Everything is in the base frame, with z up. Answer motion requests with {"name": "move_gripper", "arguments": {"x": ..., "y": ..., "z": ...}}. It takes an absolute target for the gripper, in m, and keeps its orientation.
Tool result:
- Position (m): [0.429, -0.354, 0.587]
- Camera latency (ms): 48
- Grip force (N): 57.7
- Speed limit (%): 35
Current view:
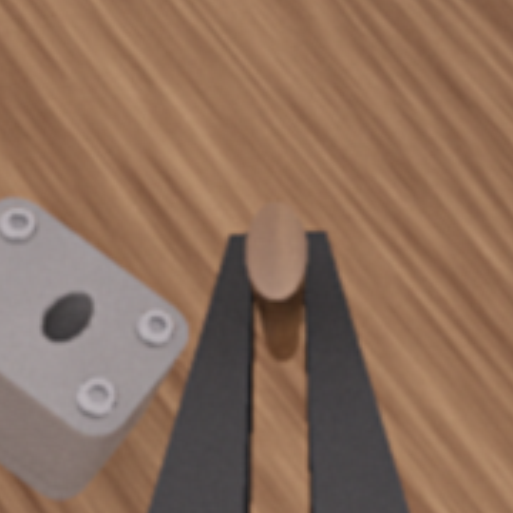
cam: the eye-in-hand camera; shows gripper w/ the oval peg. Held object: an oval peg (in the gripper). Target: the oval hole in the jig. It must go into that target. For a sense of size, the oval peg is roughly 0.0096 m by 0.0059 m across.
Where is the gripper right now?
[0.429, -0.354, 0.587]
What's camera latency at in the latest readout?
48 ms
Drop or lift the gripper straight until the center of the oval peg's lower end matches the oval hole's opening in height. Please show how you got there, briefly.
Now at [0.429, -0.354, 0.587]
Move by [0.000, 0.000, -0.006]
x: 0.429 + 0.000 = 0.429
y: -0.354 + 0.000 = -0.354
z: 0.587 - 0.006 = 0.581
=> {"name": "move_gripper", "arguments": {"x": 0.429, "y": -0.354, "z": 0.581}}
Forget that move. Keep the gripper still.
{"name": "move_gripper", "arguments": {"x": 0.429, "y": -0.354, "z": 0.587}}
